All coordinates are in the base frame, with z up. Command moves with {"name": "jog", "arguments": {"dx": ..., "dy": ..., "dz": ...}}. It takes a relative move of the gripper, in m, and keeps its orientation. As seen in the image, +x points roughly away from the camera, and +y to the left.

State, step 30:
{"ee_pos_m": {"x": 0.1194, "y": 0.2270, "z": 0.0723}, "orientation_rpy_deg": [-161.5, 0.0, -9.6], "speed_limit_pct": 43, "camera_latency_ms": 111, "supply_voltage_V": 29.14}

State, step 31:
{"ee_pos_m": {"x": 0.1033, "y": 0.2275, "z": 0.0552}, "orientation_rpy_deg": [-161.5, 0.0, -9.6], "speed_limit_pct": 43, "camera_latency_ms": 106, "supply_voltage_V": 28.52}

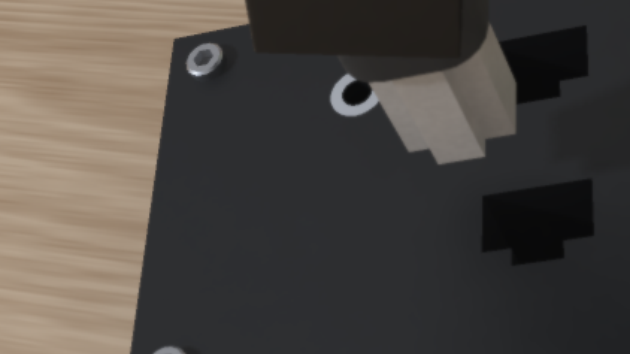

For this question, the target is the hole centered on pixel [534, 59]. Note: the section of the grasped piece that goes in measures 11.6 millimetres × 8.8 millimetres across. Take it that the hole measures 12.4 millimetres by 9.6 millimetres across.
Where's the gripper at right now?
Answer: {"x": 0.1033, "y": 0.2275, "z": 0.0552}
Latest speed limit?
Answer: 43%
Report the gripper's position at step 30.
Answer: {"x": 0.1194, "y": 0.2270, "z": 0.0723}
